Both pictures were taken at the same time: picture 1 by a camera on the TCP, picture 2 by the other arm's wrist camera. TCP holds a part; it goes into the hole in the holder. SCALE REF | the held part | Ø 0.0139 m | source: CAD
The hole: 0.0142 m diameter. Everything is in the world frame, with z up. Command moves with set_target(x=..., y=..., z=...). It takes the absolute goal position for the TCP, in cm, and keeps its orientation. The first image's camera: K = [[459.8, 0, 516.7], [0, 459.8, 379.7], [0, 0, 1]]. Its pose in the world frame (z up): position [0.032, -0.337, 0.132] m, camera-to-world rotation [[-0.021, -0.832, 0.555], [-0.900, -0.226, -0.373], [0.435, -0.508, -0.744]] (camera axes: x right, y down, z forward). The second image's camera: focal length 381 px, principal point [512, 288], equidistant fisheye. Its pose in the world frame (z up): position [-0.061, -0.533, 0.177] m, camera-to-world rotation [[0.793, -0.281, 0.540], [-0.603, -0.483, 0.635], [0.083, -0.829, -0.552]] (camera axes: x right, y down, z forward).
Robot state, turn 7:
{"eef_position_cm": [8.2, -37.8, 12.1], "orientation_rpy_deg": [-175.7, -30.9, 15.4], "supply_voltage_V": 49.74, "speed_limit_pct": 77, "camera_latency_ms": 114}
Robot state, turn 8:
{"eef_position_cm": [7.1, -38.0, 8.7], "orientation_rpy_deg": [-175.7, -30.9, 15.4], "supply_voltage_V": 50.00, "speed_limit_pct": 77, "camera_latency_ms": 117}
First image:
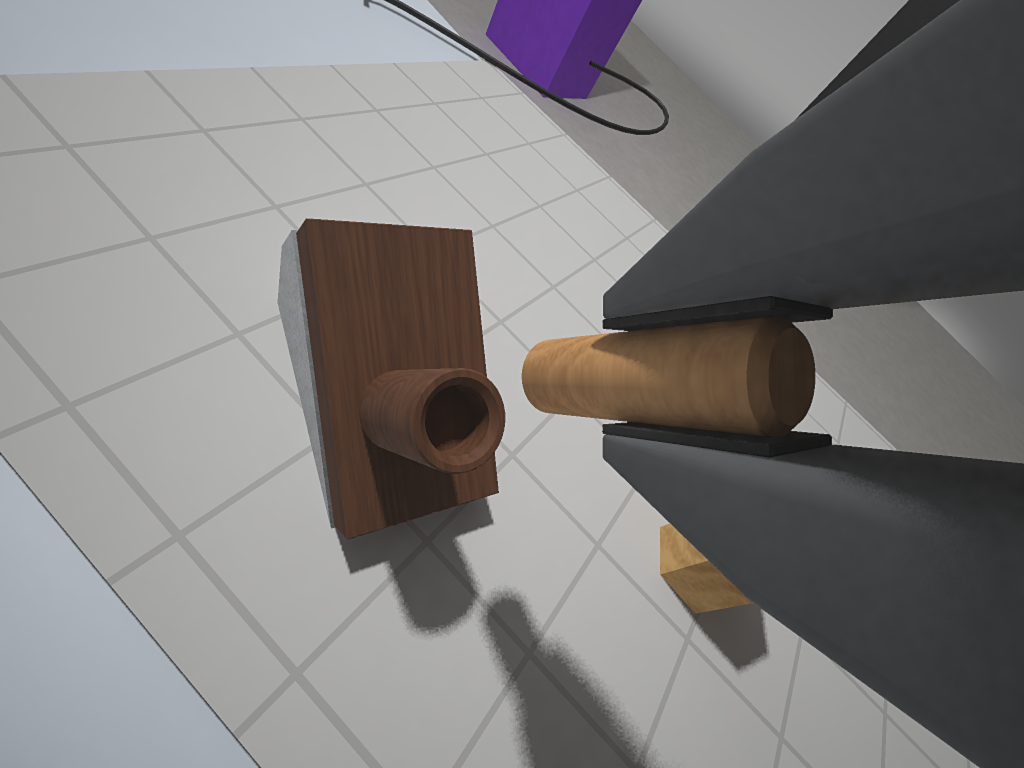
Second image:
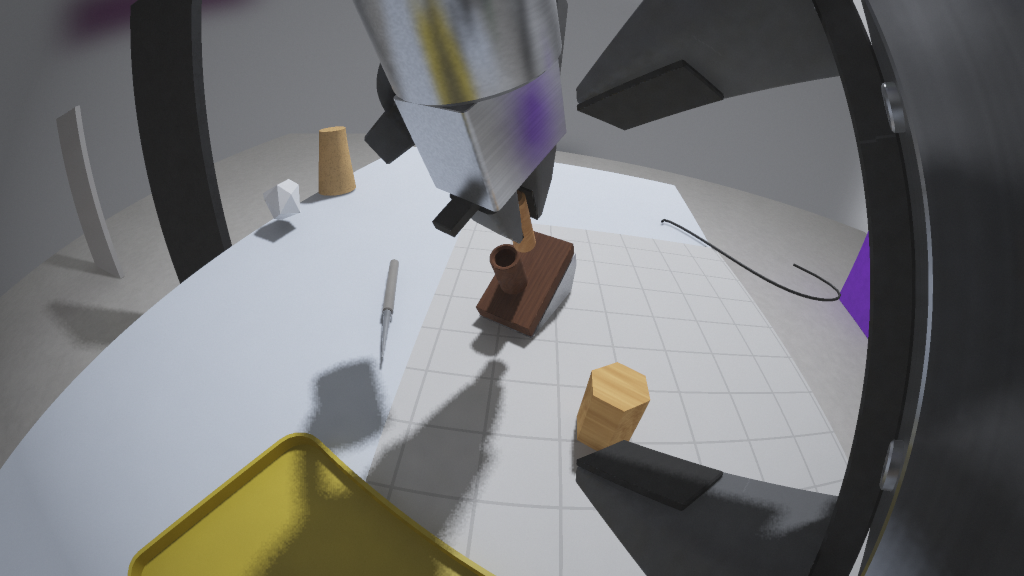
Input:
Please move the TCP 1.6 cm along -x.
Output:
set_target(x=5.5, y=-38.0, z=8.7)

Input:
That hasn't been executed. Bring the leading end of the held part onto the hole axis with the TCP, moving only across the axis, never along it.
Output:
set_target(x=6.0, y=-37.0, z=8.3)
